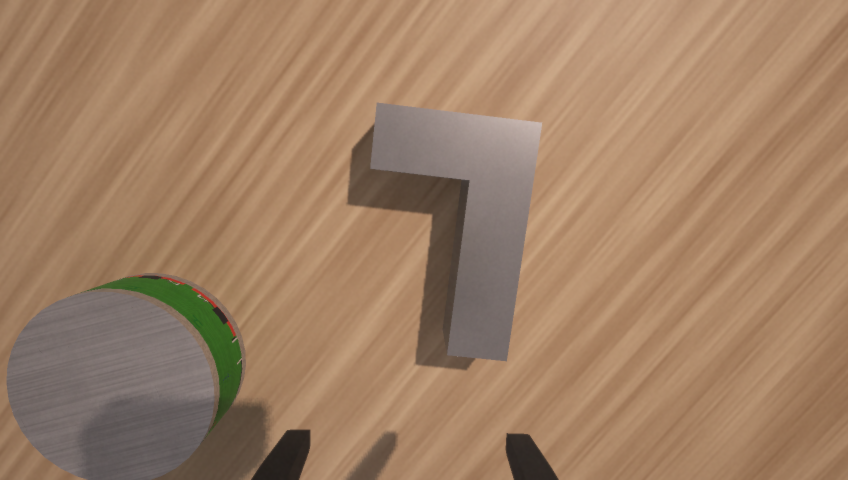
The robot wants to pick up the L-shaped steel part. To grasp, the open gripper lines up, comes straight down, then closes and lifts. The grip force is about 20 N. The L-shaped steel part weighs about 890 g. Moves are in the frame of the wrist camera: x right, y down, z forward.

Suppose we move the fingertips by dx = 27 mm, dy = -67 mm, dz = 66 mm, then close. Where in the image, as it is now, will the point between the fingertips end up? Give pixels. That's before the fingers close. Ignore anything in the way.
[477, 217]

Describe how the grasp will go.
It's held firmly, and lifts cleanly.

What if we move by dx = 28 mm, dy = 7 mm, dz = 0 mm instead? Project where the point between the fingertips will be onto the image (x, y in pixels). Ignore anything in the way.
[504, 465]

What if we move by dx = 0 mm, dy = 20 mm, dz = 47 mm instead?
[412, 436]
